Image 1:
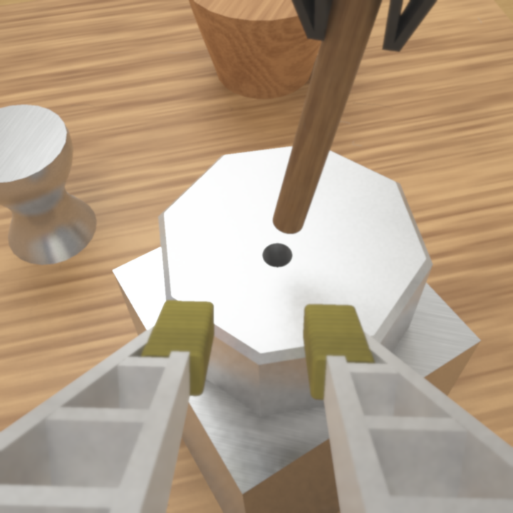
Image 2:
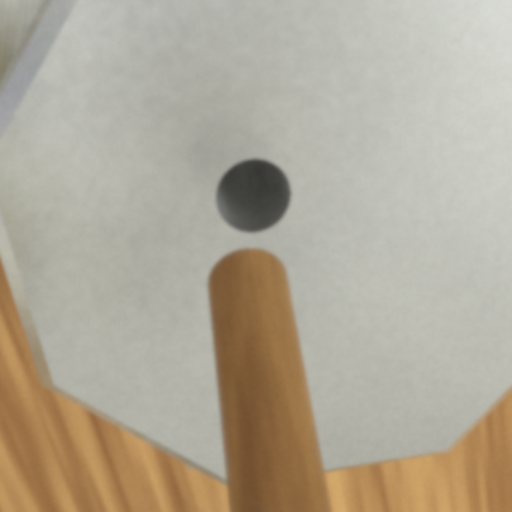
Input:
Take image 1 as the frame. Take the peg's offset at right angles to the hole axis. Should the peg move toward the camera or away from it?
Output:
away

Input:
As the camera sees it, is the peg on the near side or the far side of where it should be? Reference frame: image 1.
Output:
the near side

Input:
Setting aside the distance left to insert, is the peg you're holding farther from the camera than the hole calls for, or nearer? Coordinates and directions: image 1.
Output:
Nearer

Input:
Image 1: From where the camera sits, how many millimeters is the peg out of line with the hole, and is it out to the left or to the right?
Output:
2.2 mm, to the right

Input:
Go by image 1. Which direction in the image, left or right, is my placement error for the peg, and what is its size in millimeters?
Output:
Right, 2.2 mm

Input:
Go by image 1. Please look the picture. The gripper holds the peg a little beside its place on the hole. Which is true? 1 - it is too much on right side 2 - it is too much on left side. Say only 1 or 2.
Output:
1

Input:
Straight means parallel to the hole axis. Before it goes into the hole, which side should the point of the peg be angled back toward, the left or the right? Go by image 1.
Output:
It should be angled back toward the right.

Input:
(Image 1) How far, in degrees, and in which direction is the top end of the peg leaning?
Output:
10° to the right

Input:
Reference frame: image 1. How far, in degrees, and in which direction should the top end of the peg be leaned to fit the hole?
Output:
10° to the left
